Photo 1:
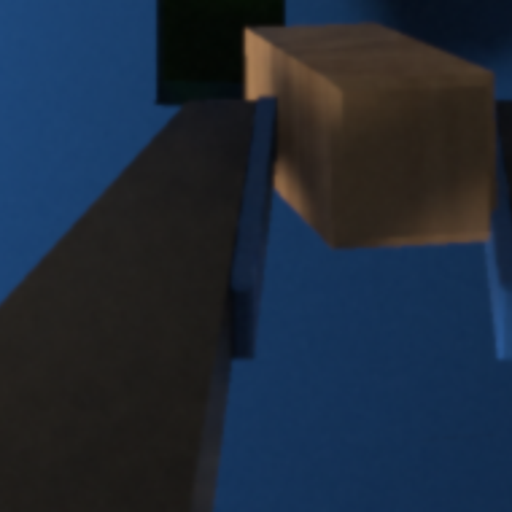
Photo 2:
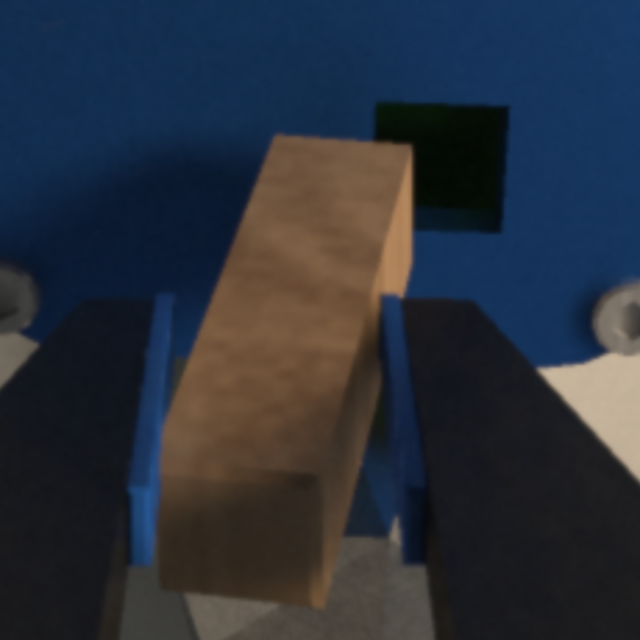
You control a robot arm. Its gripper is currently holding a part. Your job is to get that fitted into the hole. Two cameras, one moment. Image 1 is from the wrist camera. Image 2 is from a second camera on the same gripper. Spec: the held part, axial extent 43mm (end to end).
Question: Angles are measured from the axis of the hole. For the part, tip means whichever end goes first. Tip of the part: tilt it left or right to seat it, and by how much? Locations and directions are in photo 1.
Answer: Right by 8.8°
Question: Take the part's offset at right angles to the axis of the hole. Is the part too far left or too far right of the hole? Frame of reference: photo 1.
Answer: right
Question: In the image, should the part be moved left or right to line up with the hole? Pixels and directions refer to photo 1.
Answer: Left
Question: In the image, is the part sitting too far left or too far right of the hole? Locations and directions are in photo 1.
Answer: Right
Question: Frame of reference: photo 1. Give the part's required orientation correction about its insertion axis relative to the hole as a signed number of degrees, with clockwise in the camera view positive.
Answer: 2.0°
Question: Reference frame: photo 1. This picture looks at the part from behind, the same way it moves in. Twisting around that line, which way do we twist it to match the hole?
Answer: Clockwise.
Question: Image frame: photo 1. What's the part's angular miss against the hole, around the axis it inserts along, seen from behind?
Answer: 2.0 degrees counterclockwise
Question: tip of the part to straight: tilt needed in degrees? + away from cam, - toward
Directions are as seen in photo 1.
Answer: -15.4°
